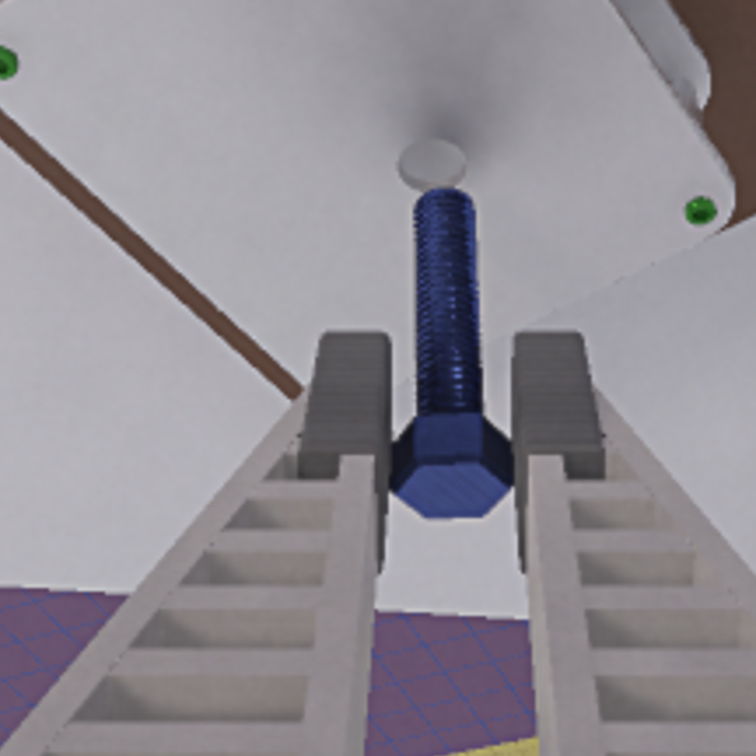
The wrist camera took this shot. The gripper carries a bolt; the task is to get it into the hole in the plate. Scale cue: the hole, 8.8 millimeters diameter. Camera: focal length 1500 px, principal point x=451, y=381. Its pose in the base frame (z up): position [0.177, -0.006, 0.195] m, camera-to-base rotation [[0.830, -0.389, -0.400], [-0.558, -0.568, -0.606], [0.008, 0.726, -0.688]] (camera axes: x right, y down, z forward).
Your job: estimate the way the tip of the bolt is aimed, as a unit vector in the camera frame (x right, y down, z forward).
[-0.02, -0.80, 0.60]
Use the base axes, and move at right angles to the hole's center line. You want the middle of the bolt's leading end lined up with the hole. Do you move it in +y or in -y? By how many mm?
+y, 3 mm
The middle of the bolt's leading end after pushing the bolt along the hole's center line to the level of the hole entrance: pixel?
x=444, y=184
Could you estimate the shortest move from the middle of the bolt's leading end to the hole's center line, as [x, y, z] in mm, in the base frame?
[0.3, 3.2, 0.0]
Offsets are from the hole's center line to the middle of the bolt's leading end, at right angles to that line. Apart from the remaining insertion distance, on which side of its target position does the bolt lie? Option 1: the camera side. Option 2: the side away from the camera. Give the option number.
2
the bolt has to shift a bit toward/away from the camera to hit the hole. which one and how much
toward, 3 mm
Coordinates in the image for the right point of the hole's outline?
x=467, y=166
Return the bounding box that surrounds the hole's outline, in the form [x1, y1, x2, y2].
[397, 138, 466, 193]
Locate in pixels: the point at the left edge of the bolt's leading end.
x=414, y=207
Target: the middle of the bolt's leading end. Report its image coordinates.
x=444, y=207
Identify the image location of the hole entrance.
x=432, y=166
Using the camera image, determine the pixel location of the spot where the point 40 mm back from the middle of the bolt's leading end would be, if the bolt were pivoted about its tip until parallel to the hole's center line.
x=446, y=447
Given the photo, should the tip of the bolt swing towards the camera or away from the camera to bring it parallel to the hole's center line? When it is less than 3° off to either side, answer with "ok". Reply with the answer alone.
Away
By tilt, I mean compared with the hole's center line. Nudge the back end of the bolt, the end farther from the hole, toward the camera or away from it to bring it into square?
Toward the camera
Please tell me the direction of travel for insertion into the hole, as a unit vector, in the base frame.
[0.00, 0.00, -1.00]
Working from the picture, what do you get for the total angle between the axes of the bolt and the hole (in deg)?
7°
